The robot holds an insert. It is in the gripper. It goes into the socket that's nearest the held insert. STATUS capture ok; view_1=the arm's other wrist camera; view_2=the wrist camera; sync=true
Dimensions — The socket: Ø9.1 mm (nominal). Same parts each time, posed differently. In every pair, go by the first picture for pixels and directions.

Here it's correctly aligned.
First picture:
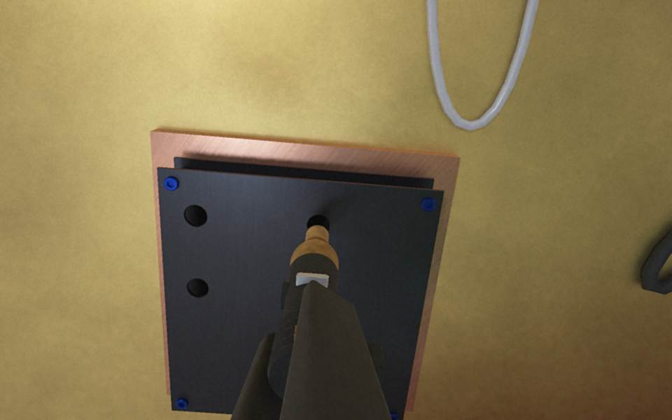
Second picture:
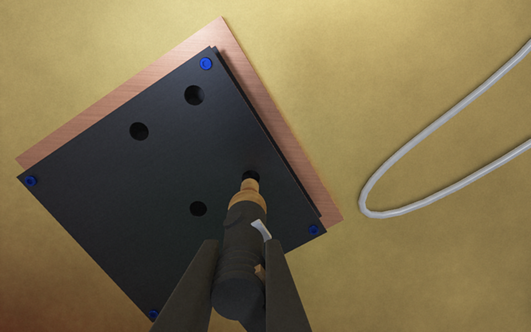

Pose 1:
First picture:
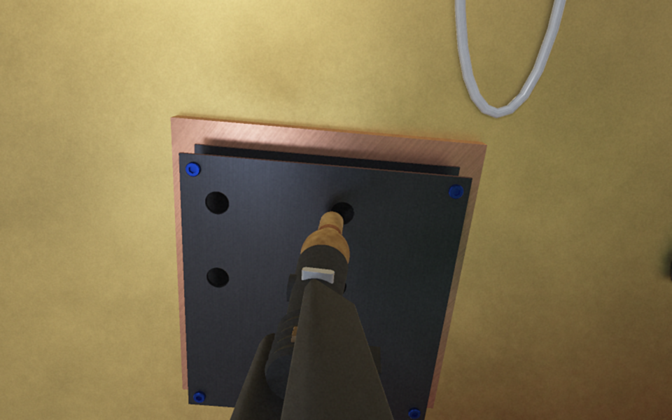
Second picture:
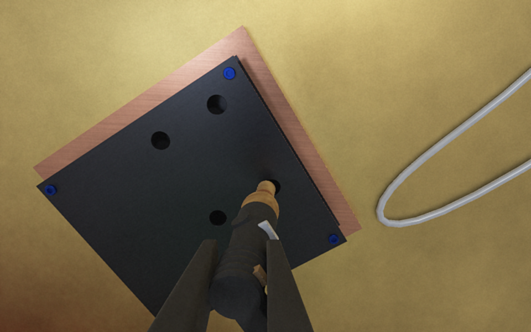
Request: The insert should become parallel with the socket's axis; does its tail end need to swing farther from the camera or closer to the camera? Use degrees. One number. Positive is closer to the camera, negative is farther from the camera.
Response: 5
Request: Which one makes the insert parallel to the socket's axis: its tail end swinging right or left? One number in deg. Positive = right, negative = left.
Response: 4
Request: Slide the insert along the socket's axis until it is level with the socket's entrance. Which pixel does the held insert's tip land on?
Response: (332, 214)
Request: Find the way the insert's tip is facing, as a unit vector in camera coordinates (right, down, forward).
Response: [0.08, -0.42, 0.91]
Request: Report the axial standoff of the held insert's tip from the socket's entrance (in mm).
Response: 7.4

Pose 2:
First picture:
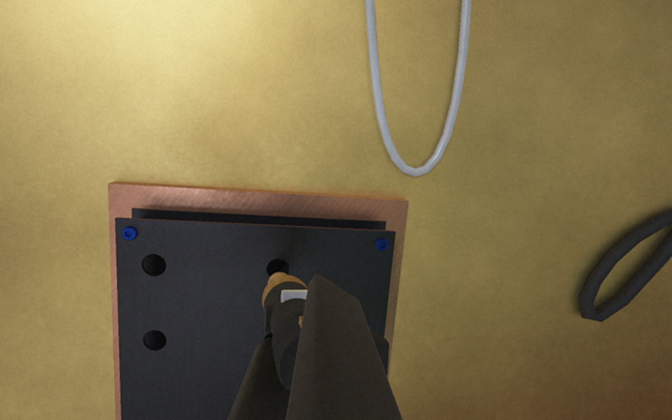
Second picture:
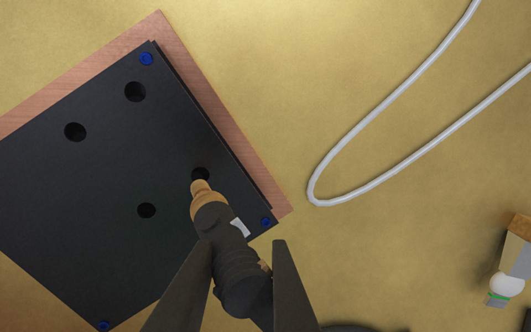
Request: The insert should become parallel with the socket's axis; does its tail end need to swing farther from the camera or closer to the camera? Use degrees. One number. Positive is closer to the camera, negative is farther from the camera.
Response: -9
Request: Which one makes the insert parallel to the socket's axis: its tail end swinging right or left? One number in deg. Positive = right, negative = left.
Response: -6
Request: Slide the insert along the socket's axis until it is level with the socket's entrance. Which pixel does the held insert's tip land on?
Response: (279, 272)
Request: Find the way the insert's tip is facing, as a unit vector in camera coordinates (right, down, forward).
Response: [-0.22, -0.06, 0.97]
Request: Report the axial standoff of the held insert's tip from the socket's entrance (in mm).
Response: 11.0

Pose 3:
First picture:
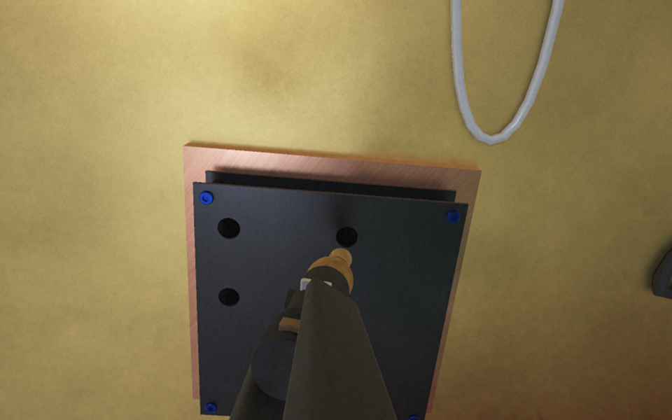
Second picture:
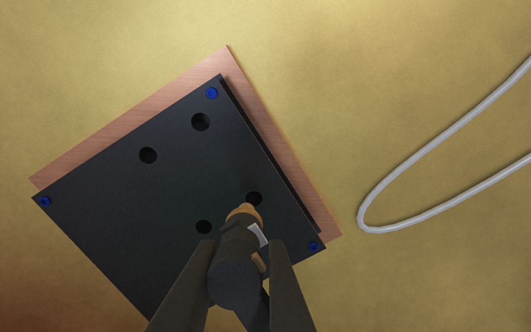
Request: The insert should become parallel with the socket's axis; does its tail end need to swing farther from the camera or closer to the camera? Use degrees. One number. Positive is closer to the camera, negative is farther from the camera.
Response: -9
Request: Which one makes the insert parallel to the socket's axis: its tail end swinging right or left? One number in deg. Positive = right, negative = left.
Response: 10
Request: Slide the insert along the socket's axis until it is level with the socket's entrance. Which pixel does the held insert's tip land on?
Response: (340, 241)
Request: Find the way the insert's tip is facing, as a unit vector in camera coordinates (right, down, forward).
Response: [0.17, -0.20, 0.97]
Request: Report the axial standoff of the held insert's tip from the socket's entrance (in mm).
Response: 15.1
